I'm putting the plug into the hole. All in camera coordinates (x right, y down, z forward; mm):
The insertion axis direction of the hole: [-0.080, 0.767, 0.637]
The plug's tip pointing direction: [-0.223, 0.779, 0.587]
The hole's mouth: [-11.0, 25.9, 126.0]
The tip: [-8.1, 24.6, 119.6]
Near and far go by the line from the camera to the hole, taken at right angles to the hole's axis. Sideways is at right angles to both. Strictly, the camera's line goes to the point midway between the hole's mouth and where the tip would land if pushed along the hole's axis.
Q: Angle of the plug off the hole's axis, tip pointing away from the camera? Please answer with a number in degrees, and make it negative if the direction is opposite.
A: -3
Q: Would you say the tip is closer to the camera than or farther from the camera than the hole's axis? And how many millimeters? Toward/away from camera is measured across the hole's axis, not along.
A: 4.2 mm closer
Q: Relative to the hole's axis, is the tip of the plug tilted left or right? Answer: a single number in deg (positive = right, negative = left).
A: -8
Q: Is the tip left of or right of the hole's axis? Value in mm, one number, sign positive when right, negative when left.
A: 2.4
